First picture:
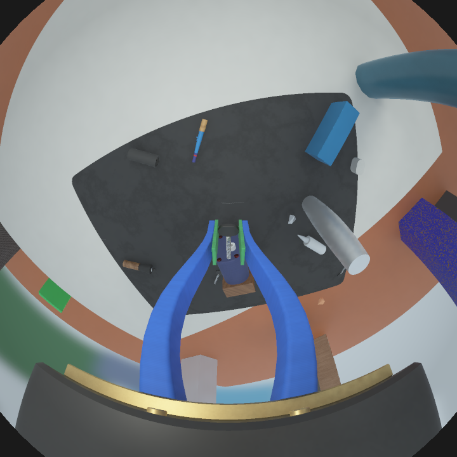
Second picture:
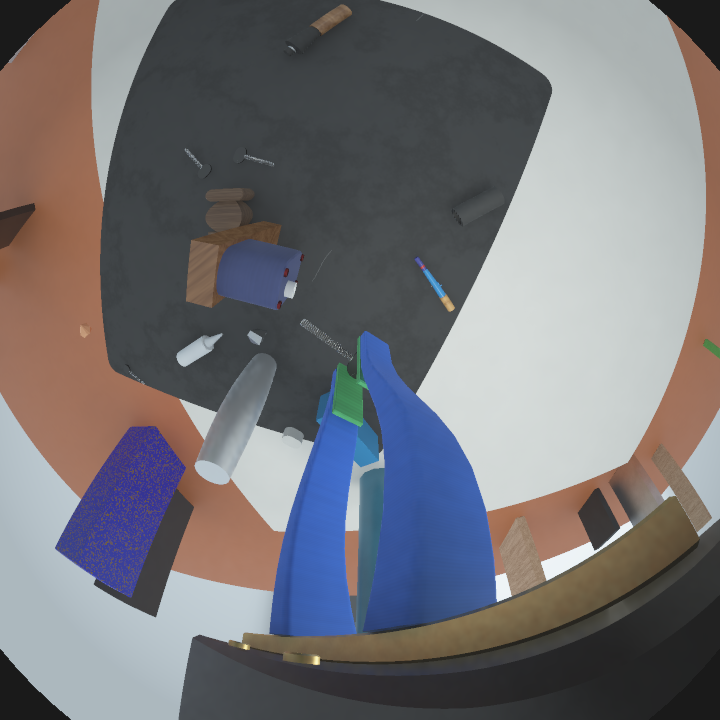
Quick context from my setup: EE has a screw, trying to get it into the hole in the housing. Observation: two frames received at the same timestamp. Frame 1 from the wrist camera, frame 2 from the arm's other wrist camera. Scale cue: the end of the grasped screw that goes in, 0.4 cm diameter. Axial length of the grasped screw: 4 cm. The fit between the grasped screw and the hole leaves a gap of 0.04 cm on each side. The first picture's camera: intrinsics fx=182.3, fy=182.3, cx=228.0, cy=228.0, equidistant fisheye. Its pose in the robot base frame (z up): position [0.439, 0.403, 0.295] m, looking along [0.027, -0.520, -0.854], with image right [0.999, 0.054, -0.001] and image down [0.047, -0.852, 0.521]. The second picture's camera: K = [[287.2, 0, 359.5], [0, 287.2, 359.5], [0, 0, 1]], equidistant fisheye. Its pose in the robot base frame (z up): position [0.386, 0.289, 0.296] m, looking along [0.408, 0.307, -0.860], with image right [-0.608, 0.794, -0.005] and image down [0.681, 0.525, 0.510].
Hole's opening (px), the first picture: (230, 245)
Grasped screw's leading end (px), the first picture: (228, 257)
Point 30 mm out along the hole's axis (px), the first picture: (222, 221)
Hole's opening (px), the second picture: (294, 290)
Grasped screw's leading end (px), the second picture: (302, 321)
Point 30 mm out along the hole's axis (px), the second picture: (343, 304)
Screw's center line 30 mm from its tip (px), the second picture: (353, 359)
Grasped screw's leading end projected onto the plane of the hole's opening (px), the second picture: (278, 314)
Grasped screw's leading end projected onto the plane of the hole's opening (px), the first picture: (232, 266)
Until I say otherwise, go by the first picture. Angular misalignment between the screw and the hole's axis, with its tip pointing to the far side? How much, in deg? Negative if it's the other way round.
18
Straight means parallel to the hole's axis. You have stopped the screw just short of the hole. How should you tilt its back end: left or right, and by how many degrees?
Left, 12°
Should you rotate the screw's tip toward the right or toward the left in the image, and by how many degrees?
Toward the right, 12°
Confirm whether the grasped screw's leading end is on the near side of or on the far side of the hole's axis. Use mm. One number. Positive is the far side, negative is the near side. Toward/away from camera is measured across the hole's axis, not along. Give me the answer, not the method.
-33.9
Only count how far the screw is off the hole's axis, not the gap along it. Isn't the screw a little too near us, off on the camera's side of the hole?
Yes
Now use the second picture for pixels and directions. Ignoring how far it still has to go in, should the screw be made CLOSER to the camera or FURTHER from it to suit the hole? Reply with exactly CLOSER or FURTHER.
FURTHER
